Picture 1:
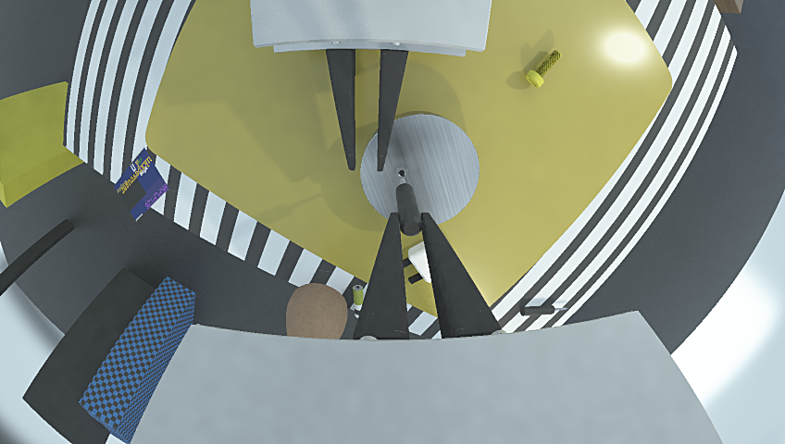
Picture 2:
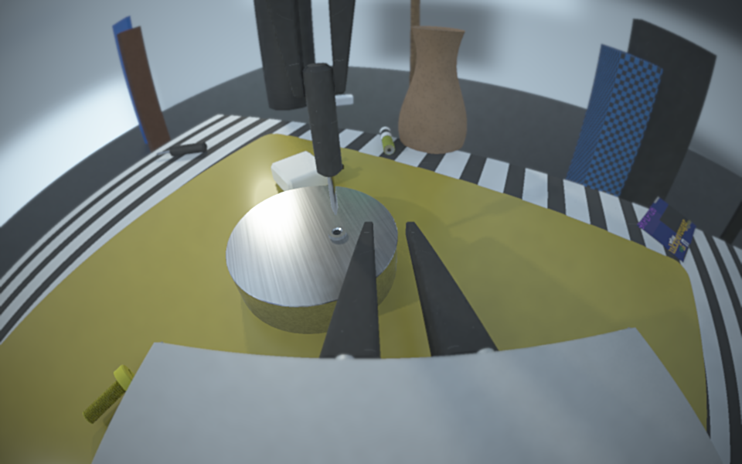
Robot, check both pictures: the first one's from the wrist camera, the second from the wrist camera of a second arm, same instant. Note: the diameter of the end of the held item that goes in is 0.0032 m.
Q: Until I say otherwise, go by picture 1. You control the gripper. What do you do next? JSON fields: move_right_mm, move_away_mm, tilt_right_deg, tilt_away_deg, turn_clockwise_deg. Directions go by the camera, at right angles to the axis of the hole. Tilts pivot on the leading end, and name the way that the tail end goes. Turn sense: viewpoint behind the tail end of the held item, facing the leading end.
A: {"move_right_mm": 0.4, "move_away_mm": 0.1, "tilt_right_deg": -1, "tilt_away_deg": 0, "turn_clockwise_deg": 0}
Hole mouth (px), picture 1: (401, 173)
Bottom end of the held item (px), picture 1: (402, 178)
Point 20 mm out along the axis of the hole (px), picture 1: (403, 182)
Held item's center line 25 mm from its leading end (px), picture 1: (404, 190)
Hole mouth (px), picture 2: (337, 231)
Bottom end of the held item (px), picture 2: (335, 215)
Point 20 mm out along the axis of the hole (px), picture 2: (333, 200)
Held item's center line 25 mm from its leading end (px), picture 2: (329, 171)
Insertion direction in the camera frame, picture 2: [0.02, 0.75, 0.66]
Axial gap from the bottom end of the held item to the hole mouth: 10.8 mm
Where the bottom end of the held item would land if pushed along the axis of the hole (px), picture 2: (337, 231)
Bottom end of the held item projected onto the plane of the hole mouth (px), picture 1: (401, 173)
